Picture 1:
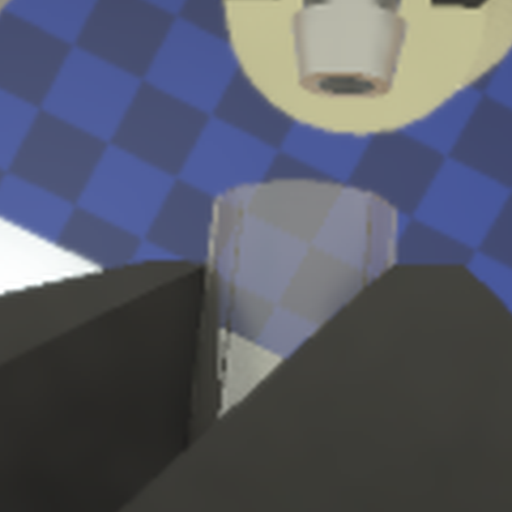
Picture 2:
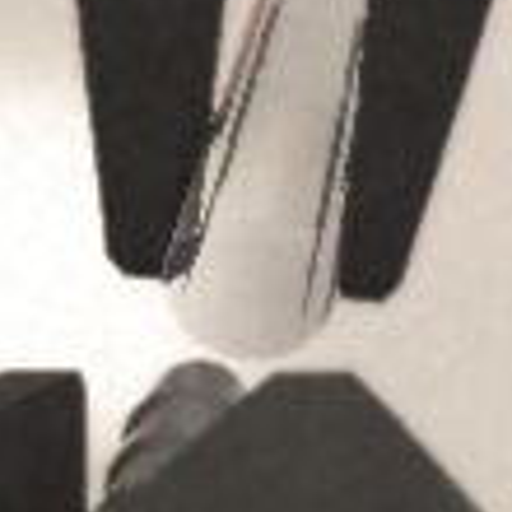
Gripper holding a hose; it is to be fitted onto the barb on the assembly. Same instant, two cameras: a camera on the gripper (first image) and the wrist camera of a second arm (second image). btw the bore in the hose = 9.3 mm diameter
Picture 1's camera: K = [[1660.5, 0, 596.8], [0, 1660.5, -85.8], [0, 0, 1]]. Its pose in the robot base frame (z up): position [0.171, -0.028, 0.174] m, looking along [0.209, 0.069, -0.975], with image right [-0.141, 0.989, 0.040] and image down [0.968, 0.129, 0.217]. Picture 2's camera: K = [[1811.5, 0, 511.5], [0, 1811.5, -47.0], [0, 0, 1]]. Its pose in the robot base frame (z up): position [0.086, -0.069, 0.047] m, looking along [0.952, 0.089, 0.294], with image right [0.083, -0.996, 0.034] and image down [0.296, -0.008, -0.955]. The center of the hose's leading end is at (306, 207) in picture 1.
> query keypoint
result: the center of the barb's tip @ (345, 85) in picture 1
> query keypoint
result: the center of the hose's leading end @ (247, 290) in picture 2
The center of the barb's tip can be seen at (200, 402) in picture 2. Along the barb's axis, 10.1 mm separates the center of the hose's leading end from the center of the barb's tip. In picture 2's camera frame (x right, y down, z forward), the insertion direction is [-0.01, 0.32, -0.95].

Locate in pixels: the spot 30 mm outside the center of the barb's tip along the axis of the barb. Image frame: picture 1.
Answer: (313, 504)
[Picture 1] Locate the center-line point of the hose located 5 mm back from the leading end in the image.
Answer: (300, 275)
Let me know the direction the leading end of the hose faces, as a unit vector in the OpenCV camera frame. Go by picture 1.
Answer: [0.01, -0.88, 0.47]
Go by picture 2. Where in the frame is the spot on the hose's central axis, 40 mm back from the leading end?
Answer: (309, 50)
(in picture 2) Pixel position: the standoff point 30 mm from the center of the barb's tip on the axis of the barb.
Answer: (260, 206)
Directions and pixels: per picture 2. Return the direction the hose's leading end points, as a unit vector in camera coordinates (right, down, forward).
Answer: [-0.01, 0.40, -0.92]
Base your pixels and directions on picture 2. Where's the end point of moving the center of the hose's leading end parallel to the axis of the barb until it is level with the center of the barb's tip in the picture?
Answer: (225, 363)
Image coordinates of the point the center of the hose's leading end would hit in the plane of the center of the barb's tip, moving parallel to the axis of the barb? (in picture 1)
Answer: (317, 72)
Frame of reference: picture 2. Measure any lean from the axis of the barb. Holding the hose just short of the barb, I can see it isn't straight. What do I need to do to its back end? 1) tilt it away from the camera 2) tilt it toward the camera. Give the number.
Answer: 1
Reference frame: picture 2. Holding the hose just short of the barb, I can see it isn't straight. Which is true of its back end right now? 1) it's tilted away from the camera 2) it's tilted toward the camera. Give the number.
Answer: 2
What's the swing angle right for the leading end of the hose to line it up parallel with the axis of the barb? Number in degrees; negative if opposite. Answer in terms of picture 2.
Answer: -1
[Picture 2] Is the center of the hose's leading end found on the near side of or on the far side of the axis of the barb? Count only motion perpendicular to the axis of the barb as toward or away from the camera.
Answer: Near side
